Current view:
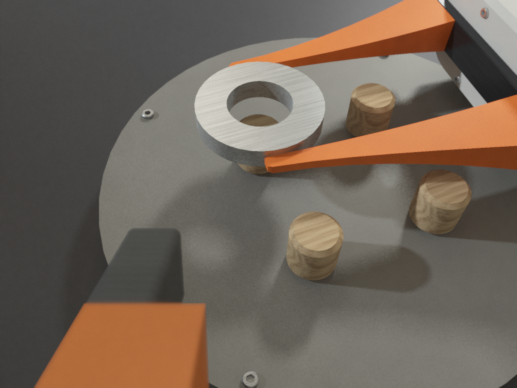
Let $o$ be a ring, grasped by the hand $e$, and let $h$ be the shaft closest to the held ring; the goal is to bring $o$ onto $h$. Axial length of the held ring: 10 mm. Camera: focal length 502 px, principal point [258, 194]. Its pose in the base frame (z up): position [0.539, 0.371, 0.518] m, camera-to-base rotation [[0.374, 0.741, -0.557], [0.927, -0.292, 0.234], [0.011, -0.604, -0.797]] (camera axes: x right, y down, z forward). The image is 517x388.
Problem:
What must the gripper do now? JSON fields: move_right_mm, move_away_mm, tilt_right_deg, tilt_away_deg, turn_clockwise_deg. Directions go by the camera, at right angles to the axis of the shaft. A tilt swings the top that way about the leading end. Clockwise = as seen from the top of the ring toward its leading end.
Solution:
{"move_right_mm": -0.4, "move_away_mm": 1.8, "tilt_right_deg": 0, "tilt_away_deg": 0, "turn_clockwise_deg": 0}
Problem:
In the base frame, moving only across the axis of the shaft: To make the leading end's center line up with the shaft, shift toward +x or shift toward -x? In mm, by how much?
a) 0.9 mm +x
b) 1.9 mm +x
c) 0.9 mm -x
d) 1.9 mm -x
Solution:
d
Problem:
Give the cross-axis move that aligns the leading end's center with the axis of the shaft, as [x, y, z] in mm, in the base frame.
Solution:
[-1.9, 0.3, 0.0]
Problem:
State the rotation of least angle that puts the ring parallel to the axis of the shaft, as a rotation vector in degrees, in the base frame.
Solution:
[0, 0, 0]
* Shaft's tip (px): [258, 127]
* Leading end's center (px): [259, 119]
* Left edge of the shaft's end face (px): [239, 127]
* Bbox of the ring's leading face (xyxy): [196, 78, 322, 166]
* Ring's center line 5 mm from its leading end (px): [259, 111]
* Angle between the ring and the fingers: 90°
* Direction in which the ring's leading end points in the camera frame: [-0.01, 0.61, 0.79]
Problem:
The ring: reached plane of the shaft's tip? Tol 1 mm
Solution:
No
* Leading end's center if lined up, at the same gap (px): [258, 116]
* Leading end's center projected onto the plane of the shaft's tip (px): [259, 130]
